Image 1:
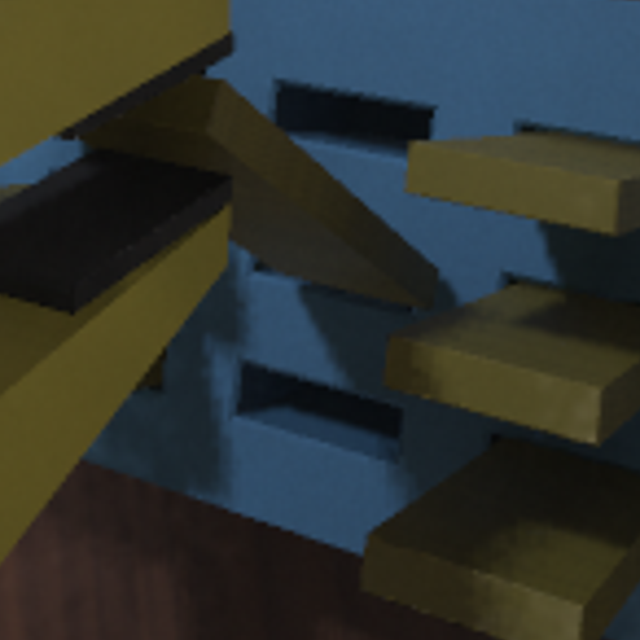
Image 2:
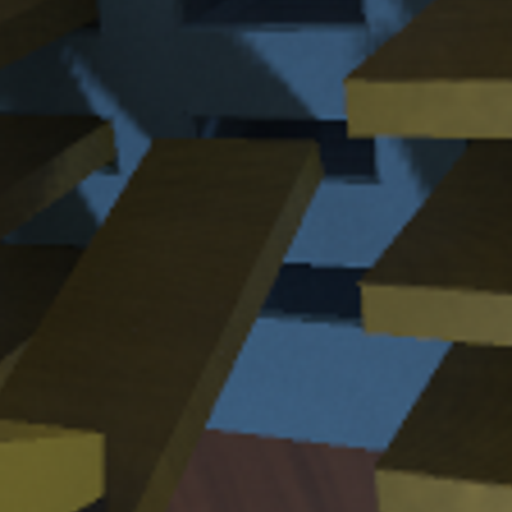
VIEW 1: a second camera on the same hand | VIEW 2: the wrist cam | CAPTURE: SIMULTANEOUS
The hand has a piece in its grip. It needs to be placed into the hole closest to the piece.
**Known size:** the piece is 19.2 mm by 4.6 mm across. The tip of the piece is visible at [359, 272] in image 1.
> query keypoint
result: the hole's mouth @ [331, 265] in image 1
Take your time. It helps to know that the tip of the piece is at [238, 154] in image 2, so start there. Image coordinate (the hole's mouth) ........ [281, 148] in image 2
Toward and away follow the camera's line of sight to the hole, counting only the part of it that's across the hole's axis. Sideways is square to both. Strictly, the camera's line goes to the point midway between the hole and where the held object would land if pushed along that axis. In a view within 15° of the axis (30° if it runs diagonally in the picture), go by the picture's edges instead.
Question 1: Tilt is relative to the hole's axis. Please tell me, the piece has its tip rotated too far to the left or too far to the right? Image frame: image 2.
Too far to the left.

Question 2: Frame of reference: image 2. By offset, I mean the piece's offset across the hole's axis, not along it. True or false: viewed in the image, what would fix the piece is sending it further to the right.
True

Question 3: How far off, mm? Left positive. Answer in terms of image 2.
4 mm
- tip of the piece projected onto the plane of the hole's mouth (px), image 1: [365, 271]
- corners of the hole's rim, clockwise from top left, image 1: [258, 220], [416, 256], [410, 312], [251, 272]

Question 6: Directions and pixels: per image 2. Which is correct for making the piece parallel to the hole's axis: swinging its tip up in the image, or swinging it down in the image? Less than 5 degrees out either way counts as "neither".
down

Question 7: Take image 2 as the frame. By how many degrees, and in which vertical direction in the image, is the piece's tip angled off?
19° up
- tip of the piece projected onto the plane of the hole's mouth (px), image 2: [244, 149]
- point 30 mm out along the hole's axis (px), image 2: [166, 250]
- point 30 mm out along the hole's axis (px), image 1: [218, 293]
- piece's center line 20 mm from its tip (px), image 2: [172, 275]
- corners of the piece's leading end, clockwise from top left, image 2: [155, 136], [316, 140], [324, 174], [165, 168]
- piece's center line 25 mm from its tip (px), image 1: [284, 216]

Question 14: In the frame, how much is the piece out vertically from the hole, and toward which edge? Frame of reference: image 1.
2 mm, toward the bottom edge
